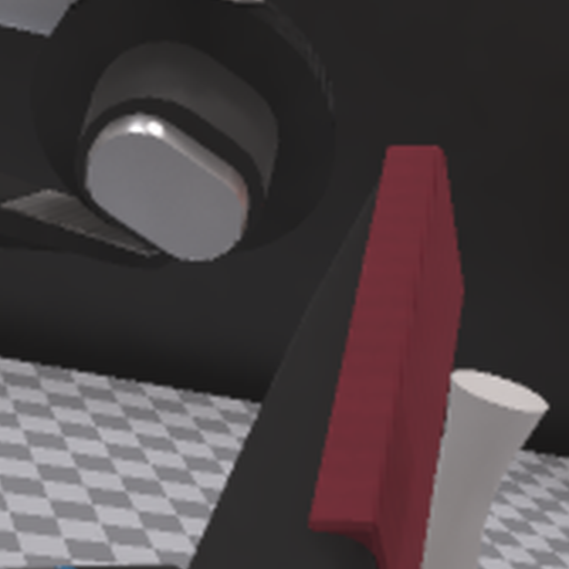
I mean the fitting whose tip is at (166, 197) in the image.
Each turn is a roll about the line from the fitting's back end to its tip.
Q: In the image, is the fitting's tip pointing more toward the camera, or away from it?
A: Toward

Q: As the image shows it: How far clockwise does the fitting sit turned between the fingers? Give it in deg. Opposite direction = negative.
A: 20

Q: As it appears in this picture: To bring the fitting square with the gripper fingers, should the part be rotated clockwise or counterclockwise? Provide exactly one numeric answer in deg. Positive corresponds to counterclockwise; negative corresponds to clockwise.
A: 20
